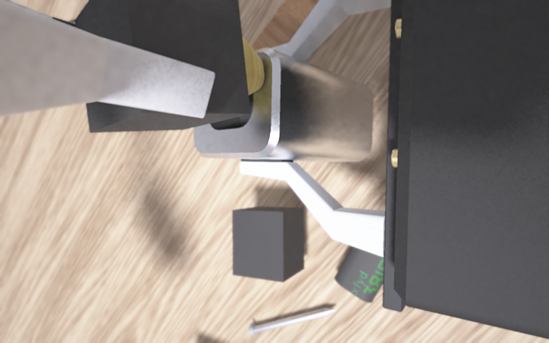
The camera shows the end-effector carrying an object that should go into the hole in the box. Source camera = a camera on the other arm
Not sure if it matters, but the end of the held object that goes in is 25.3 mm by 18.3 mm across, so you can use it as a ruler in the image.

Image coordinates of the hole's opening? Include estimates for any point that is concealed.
(228, 102)
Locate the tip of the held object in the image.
(248, 75)
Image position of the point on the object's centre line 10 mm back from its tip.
(222, 73)
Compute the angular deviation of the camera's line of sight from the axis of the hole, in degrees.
53 degrees
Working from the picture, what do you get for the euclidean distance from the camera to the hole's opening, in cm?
11.7 cm
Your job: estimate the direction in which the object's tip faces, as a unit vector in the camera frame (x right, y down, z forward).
[0.71, -0.12, 0.69]
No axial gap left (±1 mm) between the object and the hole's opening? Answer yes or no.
yes
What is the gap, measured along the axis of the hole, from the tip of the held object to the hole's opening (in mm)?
0.9 mm
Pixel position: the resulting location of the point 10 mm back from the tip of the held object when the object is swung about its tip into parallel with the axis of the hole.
(222, 68)
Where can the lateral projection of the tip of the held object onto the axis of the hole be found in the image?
(226, 102)
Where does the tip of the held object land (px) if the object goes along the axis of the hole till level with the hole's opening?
(250, 76)
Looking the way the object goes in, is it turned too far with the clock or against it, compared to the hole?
Against it
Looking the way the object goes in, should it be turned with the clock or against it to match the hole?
With it
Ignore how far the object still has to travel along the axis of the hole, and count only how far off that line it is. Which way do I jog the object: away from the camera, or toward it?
away
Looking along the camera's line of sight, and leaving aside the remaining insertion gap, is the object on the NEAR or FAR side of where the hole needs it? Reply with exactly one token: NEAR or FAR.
NEAR
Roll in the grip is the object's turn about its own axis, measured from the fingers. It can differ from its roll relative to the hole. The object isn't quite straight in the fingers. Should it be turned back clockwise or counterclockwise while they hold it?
It should be turned back clockwise, 25 degrees.
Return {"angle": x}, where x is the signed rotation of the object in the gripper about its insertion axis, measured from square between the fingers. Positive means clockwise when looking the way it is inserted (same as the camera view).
{"angle": -25}
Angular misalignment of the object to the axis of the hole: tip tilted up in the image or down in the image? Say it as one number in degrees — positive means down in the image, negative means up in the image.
-7
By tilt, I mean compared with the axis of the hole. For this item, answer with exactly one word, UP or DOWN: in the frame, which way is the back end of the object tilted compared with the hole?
DOWN
